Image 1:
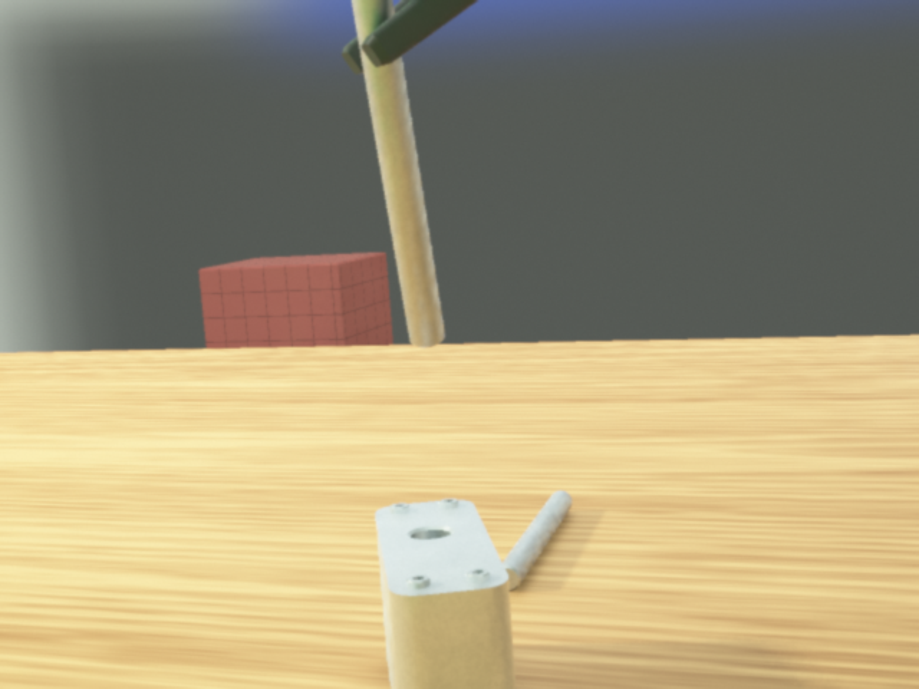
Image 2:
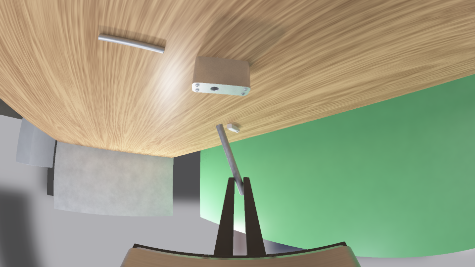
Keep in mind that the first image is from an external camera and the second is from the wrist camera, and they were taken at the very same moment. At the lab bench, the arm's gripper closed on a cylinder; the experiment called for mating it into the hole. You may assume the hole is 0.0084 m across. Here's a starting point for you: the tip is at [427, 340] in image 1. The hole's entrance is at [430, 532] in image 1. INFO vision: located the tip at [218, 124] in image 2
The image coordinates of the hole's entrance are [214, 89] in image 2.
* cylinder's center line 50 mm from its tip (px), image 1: [387, 93]
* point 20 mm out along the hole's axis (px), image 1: [423, 436]
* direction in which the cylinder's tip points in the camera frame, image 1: [0.13, 0.86, 0.49]
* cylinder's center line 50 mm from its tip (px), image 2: [235, 173]
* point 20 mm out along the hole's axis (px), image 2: [213, 106]
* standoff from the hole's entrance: 40 mm
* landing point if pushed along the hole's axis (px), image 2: [220, 88]
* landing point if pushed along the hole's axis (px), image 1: [442, 539]
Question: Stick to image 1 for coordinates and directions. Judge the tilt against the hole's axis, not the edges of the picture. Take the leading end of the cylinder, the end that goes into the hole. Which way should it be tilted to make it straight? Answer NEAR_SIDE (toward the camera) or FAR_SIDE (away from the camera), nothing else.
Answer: NEAR_SIDE
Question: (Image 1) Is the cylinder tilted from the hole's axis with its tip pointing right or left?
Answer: right
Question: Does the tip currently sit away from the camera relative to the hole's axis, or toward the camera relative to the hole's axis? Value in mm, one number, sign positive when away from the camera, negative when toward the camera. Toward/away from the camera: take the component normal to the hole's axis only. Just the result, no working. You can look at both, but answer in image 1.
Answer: -6
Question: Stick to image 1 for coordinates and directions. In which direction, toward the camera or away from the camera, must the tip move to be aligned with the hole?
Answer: away
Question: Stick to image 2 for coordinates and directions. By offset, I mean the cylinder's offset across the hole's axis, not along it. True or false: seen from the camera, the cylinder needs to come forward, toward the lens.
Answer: False
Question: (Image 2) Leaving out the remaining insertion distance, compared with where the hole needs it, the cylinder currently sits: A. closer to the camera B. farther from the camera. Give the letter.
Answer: A
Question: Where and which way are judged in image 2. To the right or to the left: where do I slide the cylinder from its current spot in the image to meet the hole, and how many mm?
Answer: To the left, 6 mm
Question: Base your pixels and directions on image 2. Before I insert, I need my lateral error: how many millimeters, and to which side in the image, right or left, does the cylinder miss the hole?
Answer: 6 mm, right
